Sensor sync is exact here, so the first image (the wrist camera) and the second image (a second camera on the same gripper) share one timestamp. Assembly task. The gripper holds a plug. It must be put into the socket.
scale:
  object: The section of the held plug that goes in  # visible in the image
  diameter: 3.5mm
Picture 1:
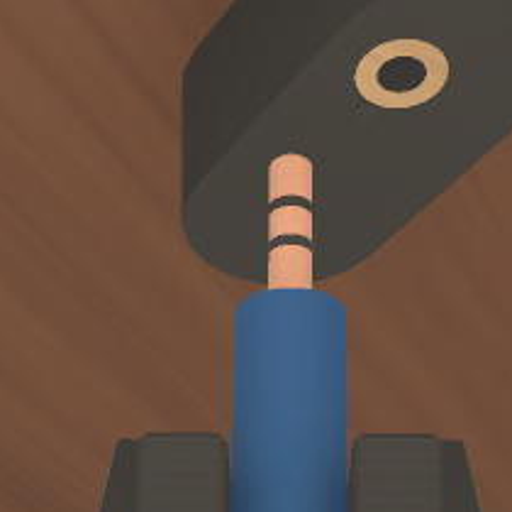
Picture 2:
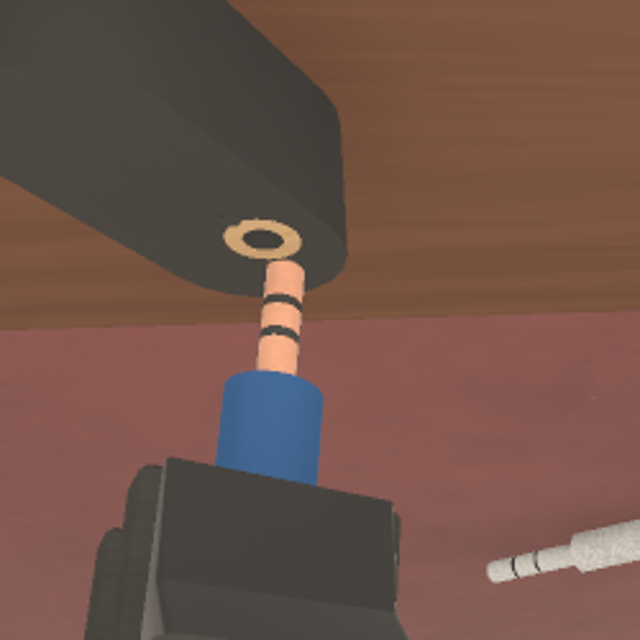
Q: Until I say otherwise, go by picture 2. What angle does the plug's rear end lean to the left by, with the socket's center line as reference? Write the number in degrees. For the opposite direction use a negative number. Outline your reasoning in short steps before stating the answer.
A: Tip at (286, 266)
20 mm back along its center line: (268, 452)
If it were straight, that would be at (293, 459)
The difference has a component of 24.4 px to the left
At about 11.42 px/mm, that's 24.4 / 11.42 = 2.1 mm
Its rear end leans asin(2.1 / 20) = 6° that way, so its tip points to the right
=> 6

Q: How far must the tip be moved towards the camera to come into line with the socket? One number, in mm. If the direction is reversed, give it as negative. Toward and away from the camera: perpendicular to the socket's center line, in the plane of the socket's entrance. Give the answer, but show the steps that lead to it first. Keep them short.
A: Picture 2: tip at (286, 266), socket at (263, 239)
Picture 1: tip at (291, 162), socket at (401, 74)
Let g be the gap along the axis, d the offset away from picture 2's camera, and s the offset to the right in picture 2
s ≈ 2.1 mm
In picture 2 it looks 2.4 mm out along the axis: 0.86 g + 0.51 d - 0.01 s = 2.4
In picture 1 it looks -9.6 mm across the axis (right is positive): 0.99 d - 0.16 s = -9.6
Solving: g = 8.4 mm, d = -9.4 mm
=> -9.4

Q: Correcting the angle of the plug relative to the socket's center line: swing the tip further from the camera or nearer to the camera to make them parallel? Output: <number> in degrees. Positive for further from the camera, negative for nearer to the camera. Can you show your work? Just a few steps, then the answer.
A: If it were straight, the plug would be seen about 60° from end-on
It's seen about 56° from end-on
Its rear end leans 60 - 56 = 4° nearer to the camera, so its tip points further from the camera
=> -4

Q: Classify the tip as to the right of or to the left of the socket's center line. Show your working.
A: Tip at (286, 266), socket at (263, 239)
Gap along the axis ≈ 8.4 mm
Pushed straight in, it lands at (283, 190)
Its miss has a component of 22.0 px to the right
Scale that way ≈ 10.26 px/mm
Offset = 22.0 / 10.26 = 2.1 mm
=> right
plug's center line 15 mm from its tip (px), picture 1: (290, 327)
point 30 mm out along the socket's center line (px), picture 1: (428, 377)
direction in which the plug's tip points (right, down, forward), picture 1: [0.01, -0.95, 0.32]
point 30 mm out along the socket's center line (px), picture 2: (271, 506)
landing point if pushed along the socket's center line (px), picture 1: (287, 84)

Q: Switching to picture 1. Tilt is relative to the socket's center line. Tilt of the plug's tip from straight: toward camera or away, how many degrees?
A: Toward, 7°
